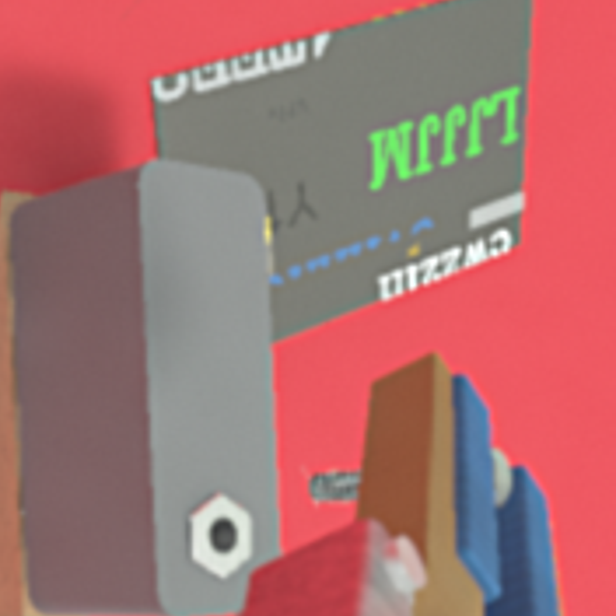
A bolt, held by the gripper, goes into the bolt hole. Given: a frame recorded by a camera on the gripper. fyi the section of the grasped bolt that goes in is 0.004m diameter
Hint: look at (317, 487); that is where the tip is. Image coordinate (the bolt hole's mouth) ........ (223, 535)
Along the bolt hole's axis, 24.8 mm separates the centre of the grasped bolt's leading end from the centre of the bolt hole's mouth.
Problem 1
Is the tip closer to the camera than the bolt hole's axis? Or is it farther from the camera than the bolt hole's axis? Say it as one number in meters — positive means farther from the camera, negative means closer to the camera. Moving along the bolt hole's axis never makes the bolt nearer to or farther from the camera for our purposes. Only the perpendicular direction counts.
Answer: -0.004
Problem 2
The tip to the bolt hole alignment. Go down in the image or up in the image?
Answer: Down
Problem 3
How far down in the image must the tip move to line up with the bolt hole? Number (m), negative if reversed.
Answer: 0.006
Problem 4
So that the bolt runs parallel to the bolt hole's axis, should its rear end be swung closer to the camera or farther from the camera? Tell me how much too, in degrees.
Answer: Farther, 0.2°
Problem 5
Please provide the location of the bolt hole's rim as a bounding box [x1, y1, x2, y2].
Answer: [208, 516, 238, 554]
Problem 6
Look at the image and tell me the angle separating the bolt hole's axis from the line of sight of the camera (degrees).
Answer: 39.7°
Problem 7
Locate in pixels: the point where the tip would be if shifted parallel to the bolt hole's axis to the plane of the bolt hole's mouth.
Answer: (197, 495)
